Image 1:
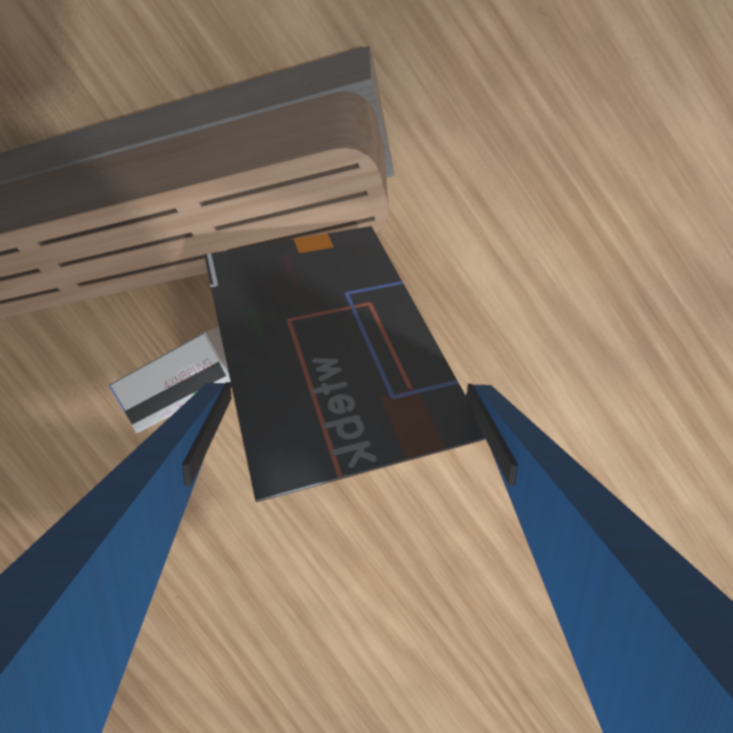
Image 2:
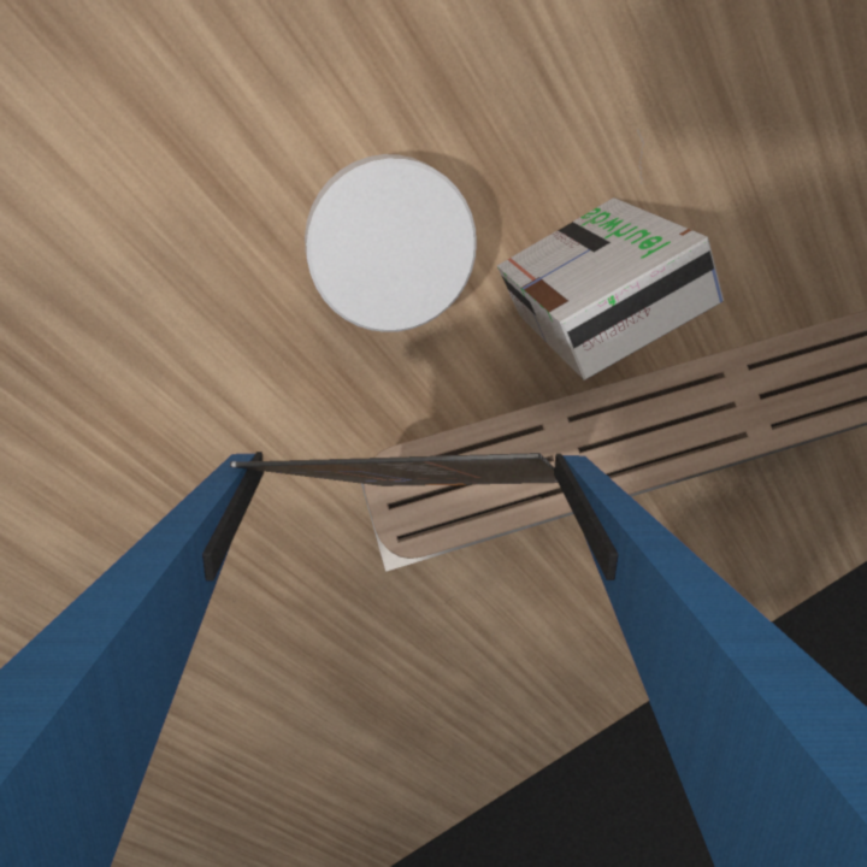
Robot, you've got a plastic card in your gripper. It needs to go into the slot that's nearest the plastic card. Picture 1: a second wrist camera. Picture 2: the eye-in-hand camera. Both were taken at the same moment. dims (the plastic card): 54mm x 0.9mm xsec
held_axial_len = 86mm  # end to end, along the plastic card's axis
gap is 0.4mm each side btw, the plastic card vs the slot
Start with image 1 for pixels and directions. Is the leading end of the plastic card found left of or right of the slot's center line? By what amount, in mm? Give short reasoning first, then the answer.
Tip at [290, 240], slot at [288, 212]
Gap along the axis ≈ 17.2 mm
Pushed straight in, it lands at [293, 206]
Its miss has a component of 4.6 px right
Scale that way ≈ 3.0 px/mm
Offset = 4.6 / 3.0 = 1.5 mm
Answer: right, 1.5 mm
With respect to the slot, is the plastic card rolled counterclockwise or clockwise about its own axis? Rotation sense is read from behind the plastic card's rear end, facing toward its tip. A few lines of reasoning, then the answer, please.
Across its tip, its midline runs from [208, 254] to [367, 227]
Matched to the slot, that would run from [216, 272] to [364, 207]
So it's rolled about 17° clockwise
Answer: clockwise
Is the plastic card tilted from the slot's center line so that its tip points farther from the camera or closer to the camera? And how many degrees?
farther, 7°
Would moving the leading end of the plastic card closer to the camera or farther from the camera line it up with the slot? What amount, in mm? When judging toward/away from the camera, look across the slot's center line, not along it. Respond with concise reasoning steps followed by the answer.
Tip at [290, 240], slot at [288, 212]
Gap along the axis ≈ 17.2 mm
Pushed straight in, it lands at [293, 206]
Its miss has a component of 6.5 px closer to the camera
Scale that way ≈ 2.45 px/mm
Offset = 6.5 / 2.45 = 2.7 mm
Answer: farther, 2.7 mm
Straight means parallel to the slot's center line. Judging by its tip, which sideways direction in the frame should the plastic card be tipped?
Right
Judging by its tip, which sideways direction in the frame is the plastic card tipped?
Left
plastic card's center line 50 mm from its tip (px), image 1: [333, 352]
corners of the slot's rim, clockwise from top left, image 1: [214, 227], [364, 191], [365, 196], [217, 231]
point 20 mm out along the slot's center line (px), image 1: [284, 251]
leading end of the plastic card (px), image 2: [471, 483]
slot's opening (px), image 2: [472, 481]
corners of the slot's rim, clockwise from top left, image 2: [389, 503], [551, 455], [552, 461], [390, 508]
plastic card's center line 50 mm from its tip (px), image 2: [429, 473]
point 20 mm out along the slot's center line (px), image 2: [479, 473]
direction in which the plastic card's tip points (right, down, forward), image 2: [0.25, 0.11, 0.96]
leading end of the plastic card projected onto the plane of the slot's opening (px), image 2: [465, 489]
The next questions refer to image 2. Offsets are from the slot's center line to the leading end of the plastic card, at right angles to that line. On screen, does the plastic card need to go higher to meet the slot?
Yes
